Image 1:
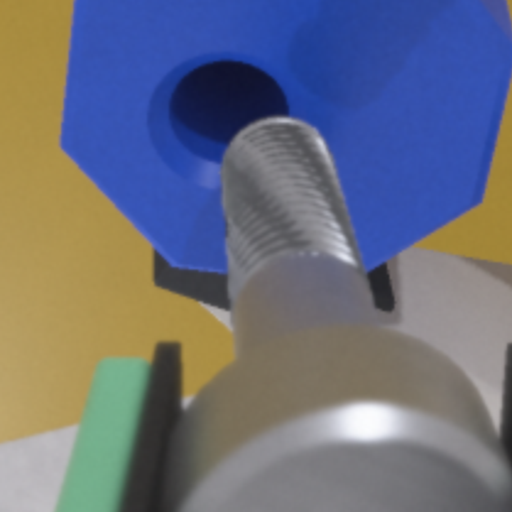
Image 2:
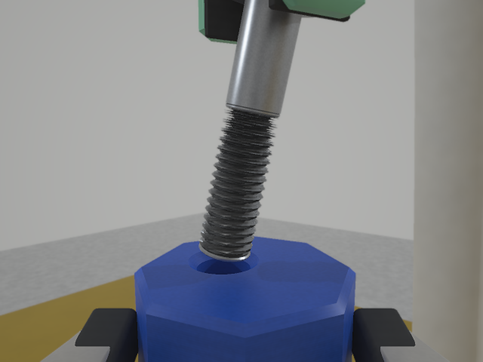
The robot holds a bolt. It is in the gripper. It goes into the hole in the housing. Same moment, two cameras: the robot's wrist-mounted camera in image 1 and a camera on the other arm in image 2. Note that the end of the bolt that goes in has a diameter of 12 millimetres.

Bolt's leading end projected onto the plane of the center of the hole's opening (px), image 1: (279, 145)
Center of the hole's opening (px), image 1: (227, 122)
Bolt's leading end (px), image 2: (224, 251)
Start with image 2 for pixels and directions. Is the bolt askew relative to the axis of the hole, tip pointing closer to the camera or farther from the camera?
Farther
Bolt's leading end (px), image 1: (277, 167)
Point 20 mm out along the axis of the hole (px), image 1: (205, 229)
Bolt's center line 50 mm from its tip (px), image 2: (271, 17)
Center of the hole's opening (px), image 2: (223, 259)
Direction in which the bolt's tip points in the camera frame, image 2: [-0.20, 0.96, 0.18]
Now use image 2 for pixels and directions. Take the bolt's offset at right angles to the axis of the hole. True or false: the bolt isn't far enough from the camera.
True
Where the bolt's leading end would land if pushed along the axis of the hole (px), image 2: (224, 270)
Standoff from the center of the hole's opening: 4.5 mm
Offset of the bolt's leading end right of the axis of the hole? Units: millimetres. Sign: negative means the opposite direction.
0.1
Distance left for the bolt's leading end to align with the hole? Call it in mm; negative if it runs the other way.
0.1
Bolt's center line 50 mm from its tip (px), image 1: (326, 448)
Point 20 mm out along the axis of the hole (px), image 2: (222, 177)
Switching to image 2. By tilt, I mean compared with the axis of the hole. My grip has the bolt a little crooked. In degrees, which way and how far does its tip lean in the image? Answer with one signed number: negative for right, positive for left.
11°
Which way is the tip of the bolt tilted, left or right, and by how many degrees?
Left, 11 degrees
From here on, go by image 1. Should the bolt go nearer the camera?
Yes
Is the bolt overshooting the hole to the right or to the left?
right
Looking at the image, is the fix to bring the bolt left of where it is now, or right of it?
The fix is to bring it left.
